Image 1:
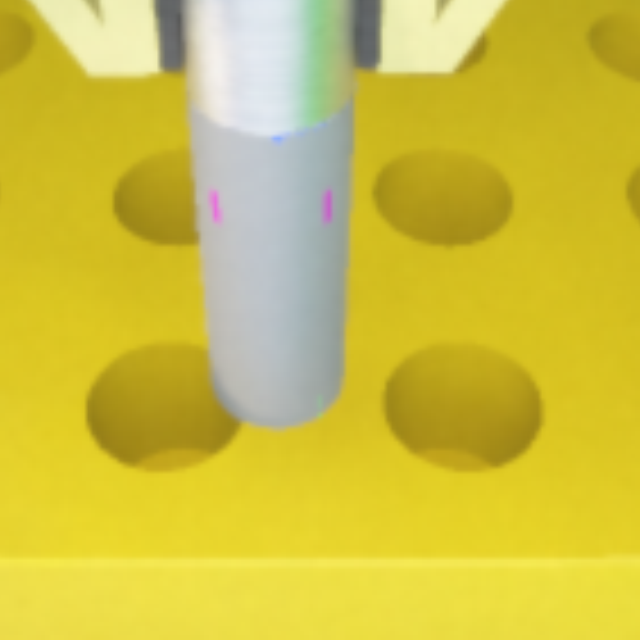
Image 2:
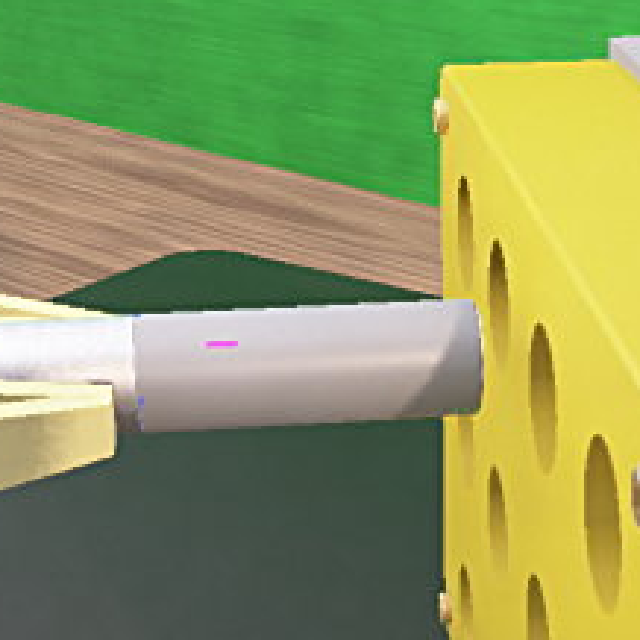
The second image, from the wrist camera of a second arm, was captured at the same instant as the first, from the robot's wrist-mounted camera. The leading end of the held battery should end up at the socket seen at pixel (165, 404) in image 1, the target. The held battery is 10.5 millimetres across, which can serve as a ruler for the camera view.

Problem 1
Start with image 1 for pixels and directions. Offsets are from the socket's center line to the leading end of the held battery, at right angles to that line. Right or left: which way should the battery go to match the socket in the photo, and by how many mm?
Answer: Left, 9 mm
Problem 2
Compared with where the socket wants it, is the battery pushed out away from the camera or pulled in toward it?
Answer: Pulled in
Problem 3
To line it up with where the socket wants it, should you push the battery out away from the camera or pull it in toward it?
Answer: Push out
